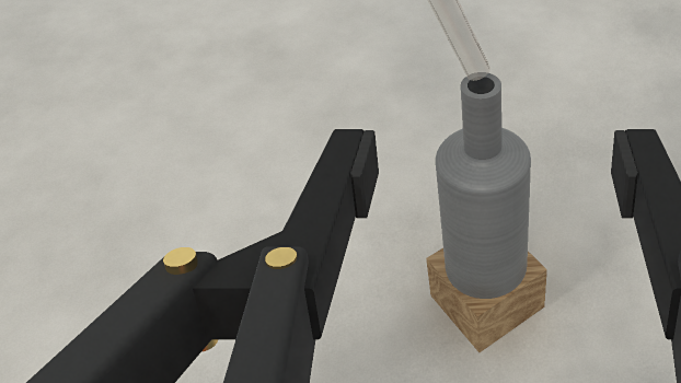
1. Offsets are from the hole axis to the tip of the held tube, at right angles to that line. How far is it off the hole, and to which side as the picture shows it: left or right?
0.7 mm to the left
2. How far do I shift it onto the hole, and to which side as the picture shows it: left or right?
0.7 mm to the right
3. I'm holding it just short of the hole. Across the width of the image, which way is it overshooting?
To the left.
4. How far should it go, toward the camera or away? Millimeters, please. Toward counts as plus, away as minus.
+1.6 mm
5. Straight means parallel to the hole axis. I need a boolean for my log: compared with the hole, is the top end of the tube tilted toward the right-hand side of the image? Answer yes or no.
no
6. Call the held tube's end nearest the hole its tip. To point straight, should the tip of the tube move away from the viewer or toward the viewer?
away
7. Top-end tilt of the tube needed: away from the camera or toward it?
The top end needs tilting 3° toward the camera.
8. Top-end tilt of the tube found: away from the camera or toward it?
The top end is tilted 3° away from the camera.
